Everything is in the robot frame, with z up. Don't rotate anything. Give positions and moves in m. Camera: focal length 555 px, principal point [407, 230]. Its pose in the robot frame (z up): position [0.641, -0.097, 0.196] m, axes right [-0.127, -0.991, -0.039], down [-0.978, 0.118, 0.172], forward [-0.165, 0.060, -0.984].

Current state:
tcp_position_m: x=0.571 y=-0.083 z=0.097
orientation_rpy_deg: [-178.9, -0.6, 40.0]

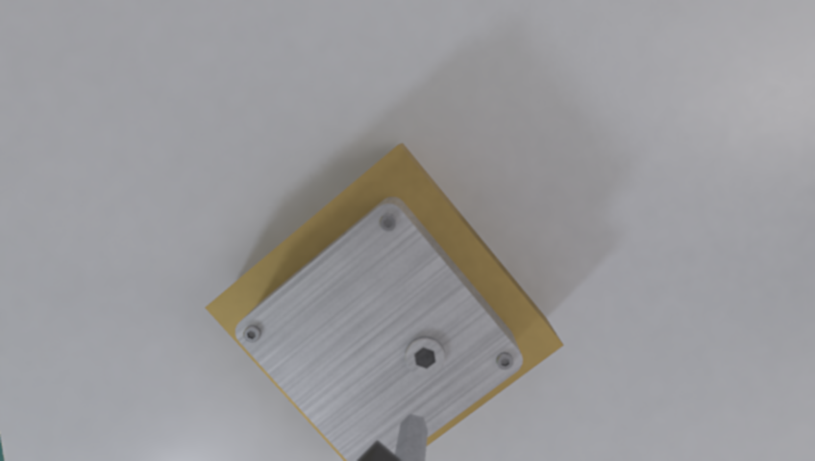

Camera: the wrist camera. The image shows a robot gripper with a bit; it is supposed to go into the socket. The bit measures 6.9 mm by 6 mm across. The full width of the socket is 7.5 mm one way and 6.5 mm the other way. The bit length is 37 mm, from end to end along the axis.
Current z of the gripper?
0.097
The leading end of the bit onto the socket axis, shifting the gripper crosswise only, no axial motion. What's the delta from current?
x=0.000 y=-0.002 z=0.000
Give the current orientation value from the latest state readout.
[-178.9, -0.6, 40.0]
